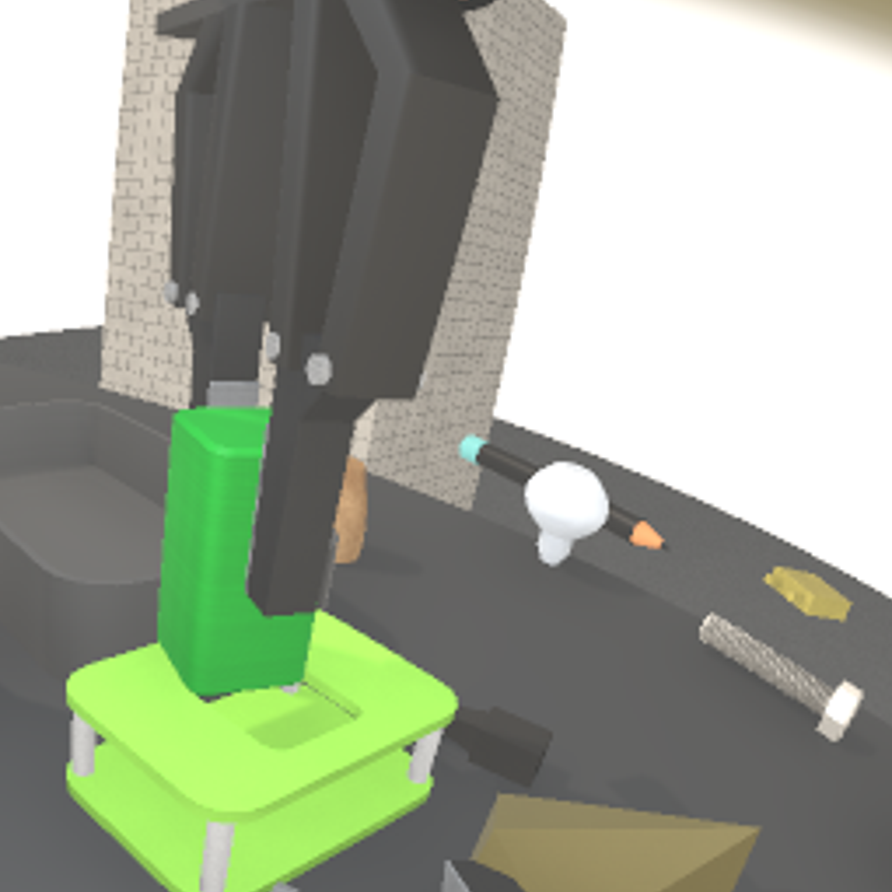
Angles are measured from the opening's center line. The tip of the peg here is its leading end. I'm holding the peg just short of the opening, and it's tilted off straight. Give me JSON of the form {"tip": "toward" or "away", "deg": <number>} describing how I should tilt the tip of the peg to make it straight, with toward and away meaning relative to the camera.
{"tip": "toward", "deg": 2}
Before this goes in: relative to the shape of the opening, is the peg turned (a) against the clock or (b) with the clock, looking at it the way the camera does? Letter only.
b
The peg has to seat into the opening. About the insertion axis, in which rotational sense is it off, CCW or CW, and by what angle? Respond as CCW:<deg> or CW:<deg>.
CW:20
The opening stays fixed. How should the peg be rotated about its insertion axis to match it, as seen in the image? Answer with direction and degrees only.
counterclockwise 20 degrees
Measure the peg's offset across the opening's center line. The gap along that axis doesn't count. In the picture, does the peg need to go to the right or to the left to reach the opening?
It needs to go to the right.
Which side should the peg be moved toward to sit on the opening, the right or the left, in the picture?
right
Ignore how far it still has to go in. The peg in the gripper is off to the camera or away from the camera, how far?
Away from the camera, 11.9 mm.
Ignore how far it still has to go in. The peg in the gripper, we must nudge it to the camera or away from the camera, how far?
To the camera, 11.9 mm.
